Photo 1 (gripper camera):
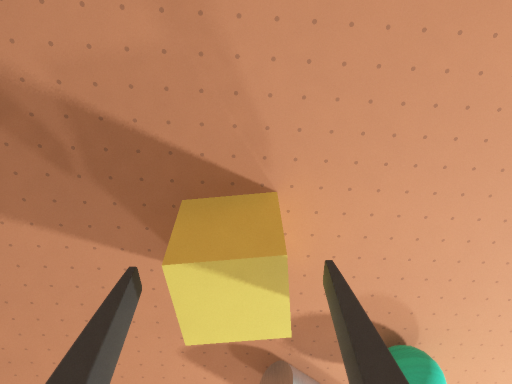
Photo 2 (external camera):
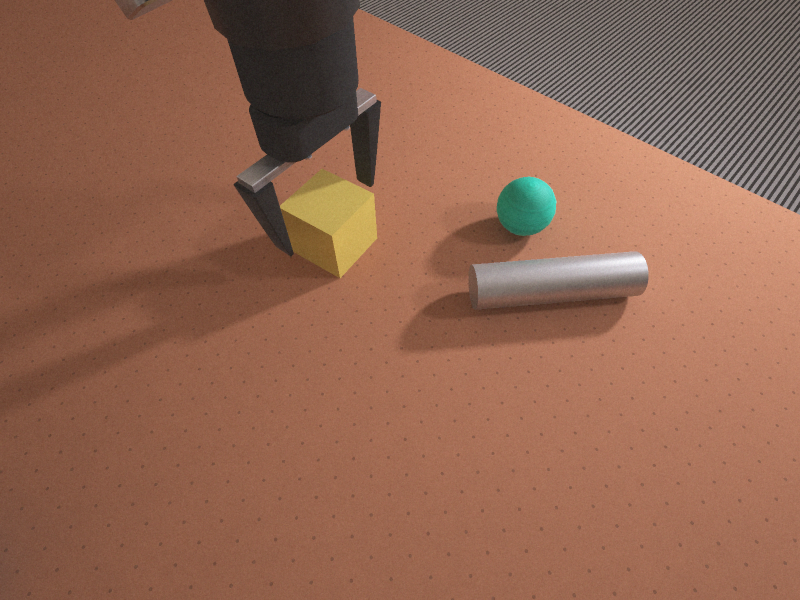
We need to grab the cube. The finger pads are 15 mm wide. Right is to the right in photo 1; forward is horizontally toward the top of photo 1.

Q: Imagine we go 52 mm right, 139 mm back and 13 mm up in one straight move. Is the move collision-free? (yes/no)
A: yes
